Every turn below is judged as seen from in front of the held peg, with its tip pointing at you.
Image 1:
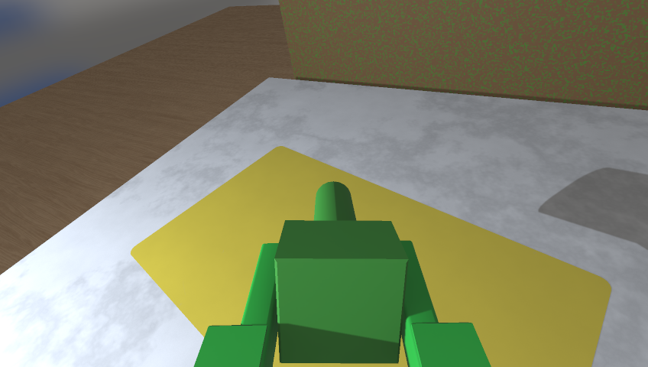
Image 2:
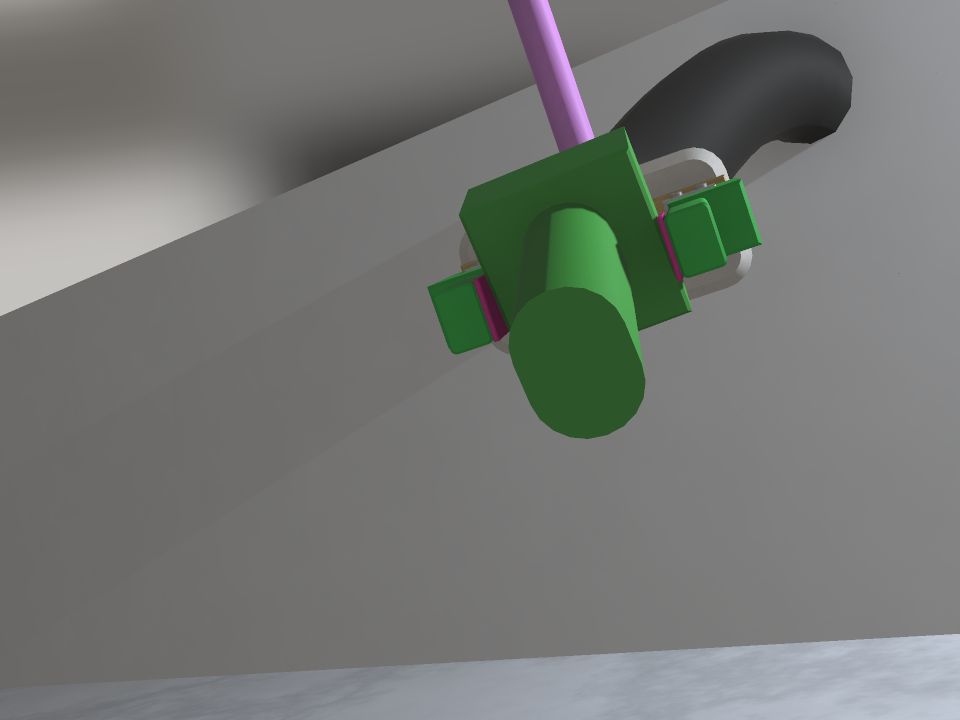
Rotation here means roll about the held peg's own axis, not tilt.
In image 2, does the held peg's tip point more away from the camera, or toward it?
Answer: Toward
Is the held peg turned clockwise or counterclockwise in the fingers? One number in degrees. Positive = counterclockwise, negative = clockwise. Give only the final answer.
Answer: 2
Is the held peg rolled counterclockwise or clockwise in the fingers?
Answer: Counterclockwise
